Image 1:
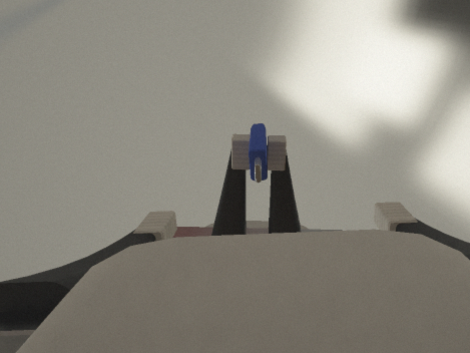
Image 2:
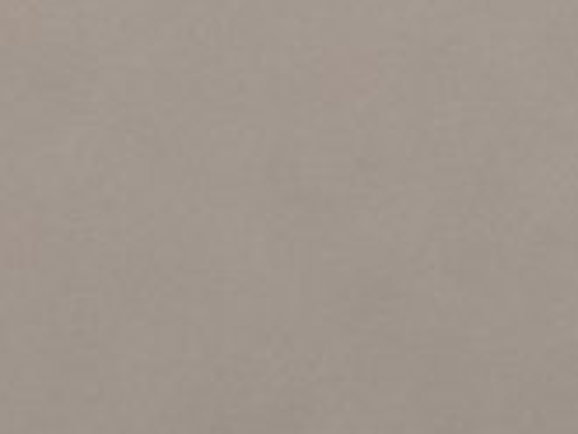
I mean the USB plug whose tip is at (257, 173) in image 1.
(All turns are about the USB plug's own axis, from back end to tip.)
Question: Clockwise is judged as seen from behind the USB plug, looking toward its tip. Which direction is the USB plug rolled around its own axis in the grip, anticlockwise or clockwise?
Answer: clockwise
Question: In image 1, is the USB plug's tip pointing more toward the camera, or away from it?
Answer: toward
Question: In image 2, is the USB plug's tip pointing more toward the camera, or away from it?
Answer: away
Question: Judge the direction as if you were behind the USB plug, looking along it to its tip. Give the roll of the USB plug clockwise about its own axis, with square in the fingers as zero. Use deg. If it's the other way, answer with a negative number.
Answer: 4.8
